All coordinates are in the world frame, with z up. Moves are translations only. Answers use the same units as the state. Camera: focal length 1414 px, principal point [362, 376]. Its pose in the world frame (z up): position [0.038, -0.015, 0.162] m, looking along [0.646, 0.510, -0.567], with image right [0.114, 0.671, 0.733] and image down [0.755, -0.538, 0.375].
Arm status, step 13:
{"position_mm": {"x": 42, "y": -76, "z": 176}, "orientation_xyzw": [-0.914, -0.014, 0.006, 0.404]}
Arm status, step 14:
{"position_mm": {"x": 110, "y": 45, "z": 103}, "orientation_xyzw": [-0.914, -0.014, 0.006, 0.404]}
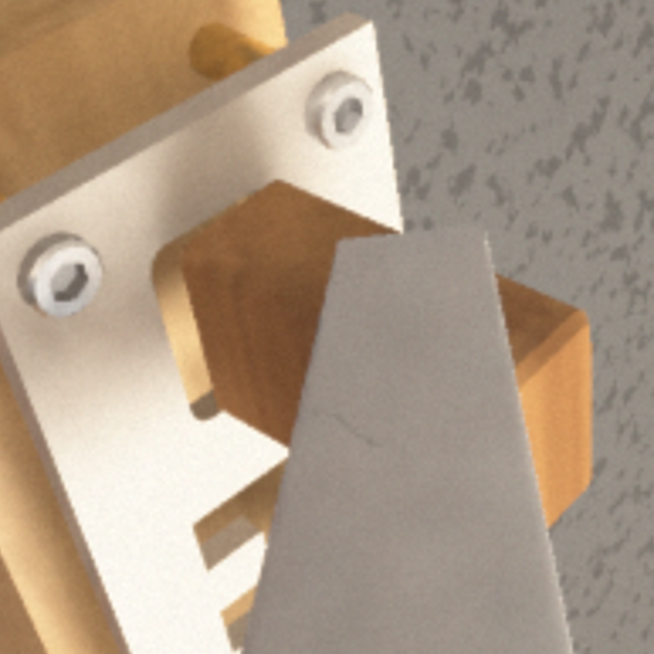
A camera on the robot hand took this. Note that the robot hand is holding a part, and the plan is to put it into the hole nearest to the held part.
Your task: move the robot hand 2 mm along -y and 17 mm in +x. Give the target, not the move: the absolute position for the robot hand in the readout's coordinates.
{"x": 127, "y": 43, "z": 103}

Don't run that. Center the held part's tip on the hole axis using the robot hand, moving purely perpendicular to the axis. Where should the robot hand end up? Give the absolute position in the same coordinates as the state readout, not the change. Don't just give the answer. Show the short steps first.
Now at {"x": 110, "y": 45, "z": 103}
Move by {"x": 2, "y": -1, "z": 0}
x: 110 + 2 = 112
y: 45 - 1 = 44
z: 103 + 0 = 103
Final answer: {"x": 112, "y": 44, "z": 103}

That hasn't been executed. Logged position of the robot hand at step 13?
{"x": 42, "y": -76, "z": 176}
